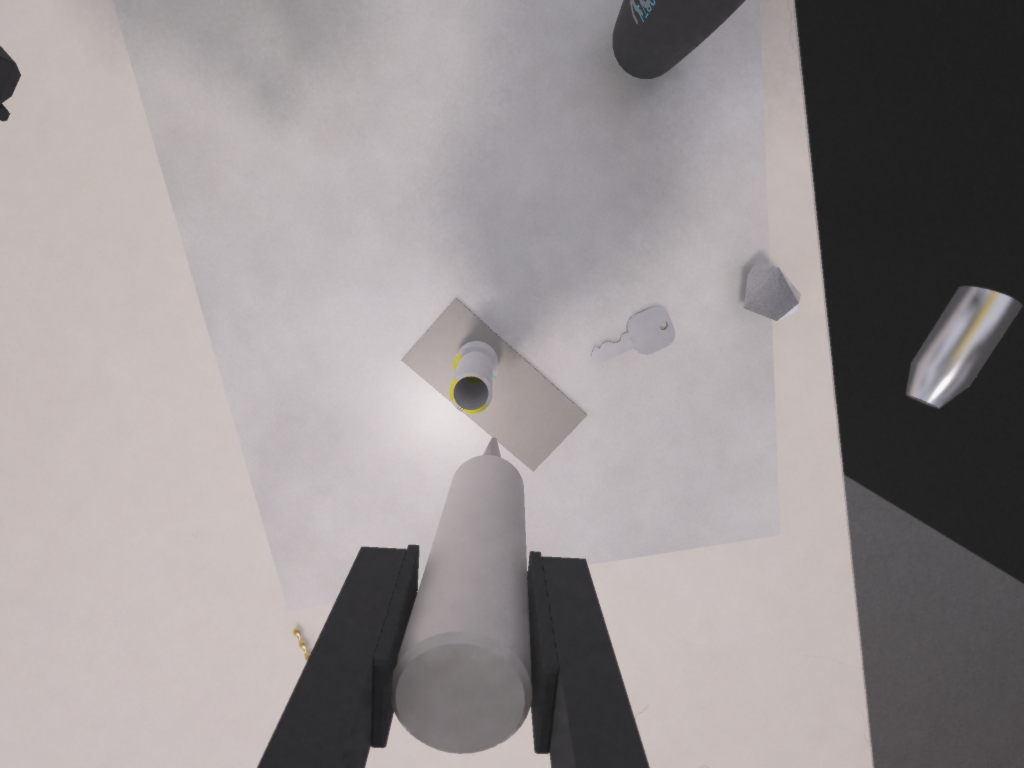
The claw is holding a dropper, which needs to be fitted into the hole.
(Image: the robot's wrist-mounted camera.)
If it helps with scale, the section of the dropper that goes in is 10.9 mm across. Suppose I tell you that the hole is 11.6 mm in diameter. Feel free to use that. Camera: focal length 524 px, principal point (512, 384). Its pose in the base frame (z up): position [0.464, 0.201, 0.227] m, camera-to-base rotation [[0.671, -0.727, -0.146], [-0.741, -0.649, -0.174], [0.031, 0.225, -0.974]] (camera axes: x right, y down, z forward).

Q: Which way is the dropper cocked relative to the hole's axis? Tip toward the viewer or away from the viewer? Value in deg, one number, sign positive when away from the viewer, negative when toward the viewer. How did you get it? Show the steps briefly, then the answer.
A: Tip at (493, 440)
50 mm back along its center line: (485, 504)
If it were straight, that would be at (493, 507)
The difference has a component of 2.8 px toward the viewer
At about 3.79 px/mm, that's 2.8 / 3.79 = 0.7 mm
Its tail end leans asin(0.7 / 50) = 1° that way, so its tip points away from the viewer
So: 1
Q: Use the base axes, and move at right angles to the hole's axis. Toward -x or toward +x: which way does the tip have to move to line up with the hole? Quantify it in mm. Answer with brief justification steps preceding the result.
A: Move to the right ≈ -8.9 mm, along [0.60, -0.80, 0.00]
Move away from the viewer ≈ -15.6 mm, along [-0.80, -0.60, 0.00]
x: -8.9 × 0.6 + -15.6 × -0.8 = 7.1 mm
So: +x, 7.1 mm
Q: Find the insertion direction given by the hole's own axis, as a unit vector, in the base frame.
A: [0.00, 0.00, -1.00]
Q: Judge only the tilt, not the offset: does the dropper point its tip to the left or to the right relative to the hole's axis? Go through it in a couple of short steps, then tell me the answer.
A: Tip at (493, 440)
50 mm back along its center line: (485, 504)
If it were straight, that would be at (493, 507)
The difference has a component of 8.1 px to the left
At about 4.1 px/mm, that's 8.1 / 4.1 = 2.0 mm
Its tail end leans asin(2.0 / 50) = 2° that way, so its tip points to the right
So: Right
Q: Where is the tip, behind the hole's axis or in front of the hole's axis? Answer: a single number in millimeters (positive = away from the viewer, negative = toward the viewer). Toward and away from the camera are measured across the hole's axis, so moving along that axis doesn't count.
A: 15.6
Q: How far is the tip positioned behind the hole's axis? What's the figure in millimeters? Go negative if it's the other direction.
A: 15.6
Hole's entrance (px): (470, 393)
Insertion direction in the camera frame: [-0.03, -0.22, 0.97]
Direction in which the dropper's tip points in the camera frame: [0.01, -0.21, 0.98]
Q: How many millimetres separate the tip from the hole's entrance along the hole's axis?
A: Unclear from nearly end-on: probably 0 to 7 mm. A look from the side would help.
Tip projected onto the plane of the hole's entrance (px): (493, 440)
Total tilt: 2 degrees
